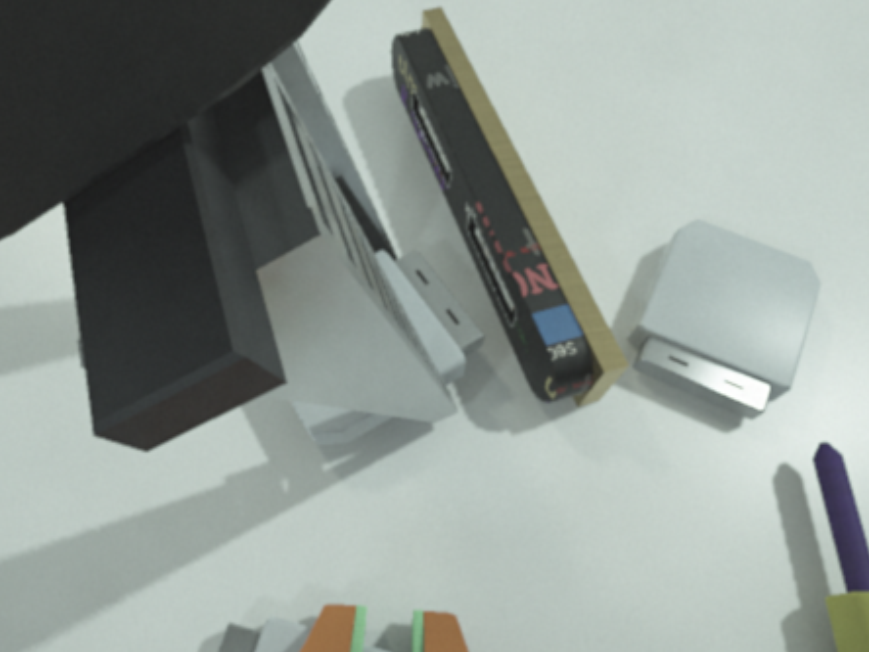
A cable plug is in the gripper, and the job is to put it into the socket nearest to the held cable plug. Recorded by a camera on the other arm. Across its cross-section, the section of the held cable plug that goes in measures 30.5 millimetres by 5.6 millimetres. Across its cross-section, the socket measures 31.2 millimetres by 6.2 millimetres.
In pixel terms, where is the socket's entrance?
(490, 268)
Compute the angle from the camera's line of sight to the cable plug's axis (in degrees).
70°
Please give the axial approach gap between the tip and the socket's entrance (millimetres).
13 mm
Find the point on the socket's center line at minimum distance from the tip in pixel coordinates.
(443, 281)
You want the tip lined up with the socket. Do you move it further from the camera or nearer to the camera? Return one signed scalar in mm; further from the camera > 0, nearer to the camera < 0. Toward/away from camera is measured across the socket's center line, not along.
2
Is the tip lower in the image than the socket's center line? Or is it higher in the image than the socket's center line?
Lower
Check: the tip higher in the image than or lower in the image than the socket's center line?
Lower
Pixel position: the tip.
(448, 296)
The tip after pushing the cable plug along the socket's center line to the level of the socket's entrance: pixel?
(496, 283)
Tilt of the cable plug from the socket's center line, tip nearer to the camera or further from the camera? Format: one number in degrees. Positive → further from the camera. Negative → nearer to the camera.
5
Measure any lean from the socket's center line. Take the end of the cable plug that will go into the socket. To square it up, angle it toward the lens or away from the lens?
Toward the lens
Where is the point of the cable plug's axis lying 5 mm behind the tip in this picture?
(431, 306)
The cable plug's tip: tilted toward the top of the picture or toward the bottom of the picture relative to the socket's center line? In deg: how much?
Up, 13°
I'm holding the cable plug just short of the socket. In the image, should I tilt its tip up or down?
Down
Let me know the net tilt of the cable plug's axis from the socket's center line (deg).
14°
